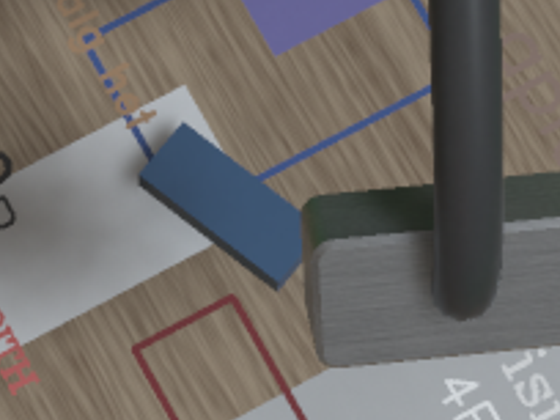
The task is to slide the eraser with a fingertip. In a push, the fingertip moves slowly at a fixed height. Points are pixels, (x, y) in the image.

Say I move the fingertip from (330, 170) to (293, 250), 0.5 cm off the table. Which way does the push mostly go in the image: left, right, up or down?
down

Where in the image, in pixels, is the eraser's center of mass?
(230, 207)

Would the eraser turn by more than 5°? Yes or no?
Yes
